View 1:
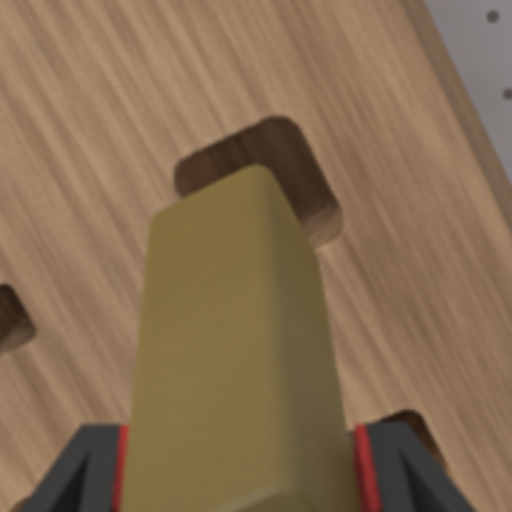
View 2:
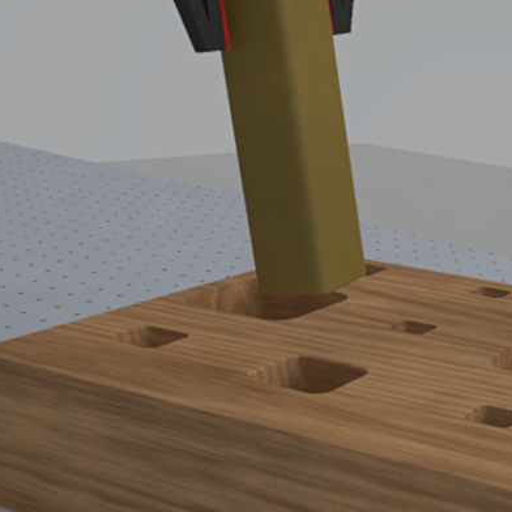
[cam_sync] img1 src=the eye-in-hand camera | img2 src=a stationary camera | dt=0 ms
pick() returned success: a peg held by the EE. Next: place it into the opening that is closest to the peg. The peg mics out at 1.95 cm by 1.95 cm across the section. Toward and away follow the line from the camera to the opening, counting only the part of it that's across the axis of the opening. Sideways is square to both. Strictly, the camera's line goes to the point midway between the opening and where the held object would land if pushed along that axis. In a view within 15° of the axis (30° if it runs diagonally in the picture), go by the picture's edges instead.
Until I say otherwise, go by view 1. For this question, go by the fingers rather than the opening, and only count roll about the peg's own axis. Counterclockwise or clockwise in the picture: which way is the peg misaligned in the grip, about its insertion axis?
counterclockwise
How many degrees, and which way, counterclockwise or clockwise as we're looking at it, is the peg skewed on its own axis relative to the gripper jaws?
28 degrees counterclockwise
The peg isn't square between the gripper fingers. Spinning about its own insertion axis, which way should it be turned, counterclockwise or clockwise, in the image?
clockwise
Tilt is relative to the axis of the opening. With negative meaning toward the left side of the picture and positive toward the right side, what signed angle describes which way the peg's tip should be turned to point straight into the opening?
+10°
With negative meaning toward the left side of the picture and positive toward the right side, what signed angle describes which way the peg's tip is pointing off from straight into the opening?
-10°
